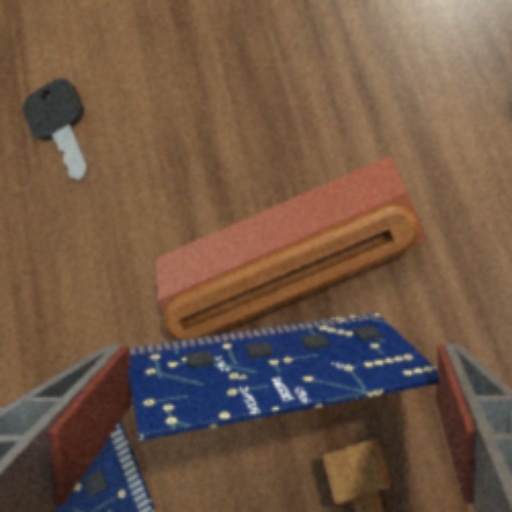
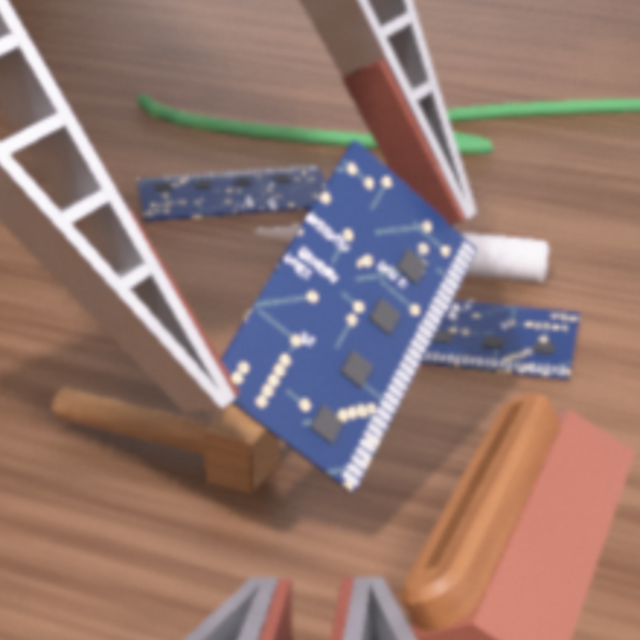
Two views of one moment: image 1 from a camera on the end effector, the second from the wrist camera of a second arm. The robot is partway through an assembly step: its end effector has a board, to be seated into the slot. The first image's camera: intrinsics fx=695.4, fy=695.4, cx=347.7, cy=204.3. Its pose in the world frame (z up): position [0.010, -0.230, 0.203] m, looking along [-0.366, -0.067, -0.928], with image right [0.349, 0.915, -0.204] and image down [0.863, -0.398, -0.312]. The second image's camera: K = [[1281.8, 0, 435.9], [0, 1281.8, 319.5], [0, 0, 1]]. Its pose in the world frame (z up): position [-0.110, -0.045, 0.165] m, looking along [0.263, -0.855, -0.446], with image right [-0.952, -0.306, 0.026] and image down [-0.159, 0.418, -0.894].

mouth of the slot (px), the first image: (285, 280)
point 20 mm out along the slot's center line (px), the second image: (436, 398)
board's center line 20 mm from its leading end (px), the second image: (350, 308)
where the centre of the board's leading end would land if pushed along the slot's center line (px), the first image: (270, 300)
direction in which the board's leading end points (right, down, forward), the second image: [0.70, 0.60, 0.39]

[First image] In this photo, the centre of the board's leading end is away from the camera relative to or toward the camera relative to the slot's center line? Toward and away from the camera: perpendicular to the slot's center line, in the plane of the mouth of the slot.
away
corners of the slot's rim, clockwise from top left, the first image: (177, 319), (389, 228), (394, 240), (183, 331)
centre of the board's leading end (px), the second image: (417, 364)
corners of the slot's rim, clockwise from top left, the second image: (511, 404), (525, 399), (438, 566), (421, 570)
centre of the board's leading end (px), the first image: (258, 331)
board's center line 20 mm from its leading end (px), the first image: (280, 366)
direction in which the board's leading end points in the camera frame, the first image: [-0.36, -0.24, 0.90]
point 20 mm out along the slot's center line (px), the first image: (278, 301)

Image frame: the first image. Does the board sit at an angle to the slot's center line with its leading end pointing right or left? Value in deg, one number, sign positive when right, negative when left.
-22

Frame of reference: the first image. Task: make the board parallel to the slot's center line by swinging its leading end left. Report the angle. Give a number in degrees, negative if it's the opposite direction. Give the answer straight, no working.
-22
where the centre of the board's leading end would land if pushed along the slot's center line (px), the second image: (473, 465)
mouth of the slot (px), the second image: (478, 476)

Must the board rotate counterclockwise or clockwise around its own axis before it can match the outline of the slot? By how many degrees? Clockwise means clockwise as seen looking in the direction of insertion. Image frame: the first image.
counterclockwise, 24°

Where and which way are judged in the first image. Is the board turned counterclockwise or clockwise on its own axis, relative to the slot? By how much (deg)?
clockwise, 24°
